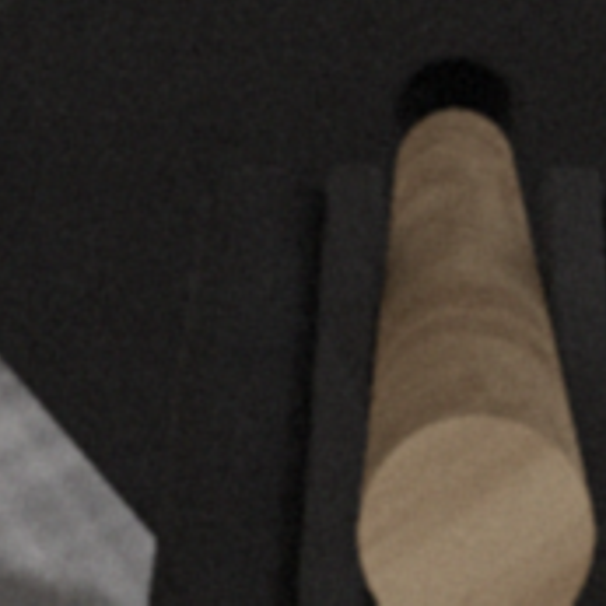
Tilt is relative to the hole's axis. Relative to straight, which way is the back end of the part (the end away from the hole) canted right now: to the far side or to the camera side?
Camera side
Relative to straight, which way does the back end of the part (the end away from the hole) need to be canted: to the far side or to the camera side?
Far side
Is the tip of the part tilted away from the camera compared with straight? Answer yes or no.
yes
